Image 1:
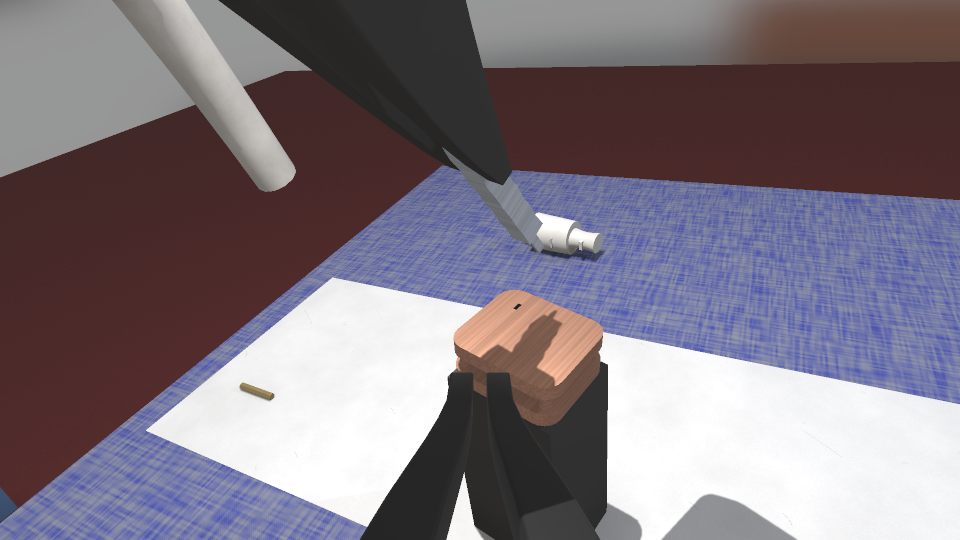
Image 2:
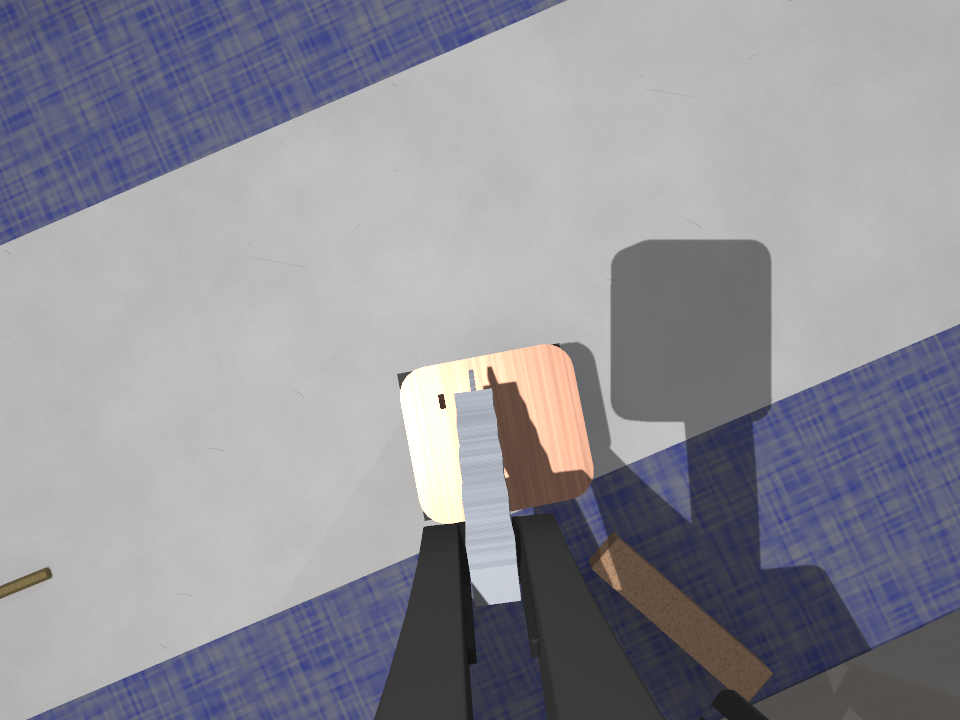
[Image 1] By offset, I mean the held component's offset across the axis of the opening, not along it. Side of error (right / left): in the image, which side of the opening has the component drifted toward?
Right
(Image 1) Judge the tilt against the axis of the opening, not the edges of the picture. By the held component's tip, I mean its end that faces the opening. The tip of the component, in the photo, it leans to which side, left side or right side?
right
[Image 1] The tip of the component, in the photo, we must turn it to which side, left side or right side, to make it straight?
left
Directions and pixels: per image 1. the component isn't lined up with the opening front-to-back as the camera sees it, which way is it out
forward, toward the camera
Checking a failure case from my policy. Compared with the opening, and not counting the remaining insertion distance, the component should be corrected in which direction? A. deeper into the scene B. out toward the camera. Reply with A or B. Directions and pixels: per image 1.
A
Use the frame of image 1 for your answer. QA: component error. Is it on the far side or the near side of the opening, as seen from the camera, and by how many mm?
Near side, 1.0 mm
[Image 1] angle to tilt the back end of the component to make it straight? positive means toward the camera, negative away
-26°
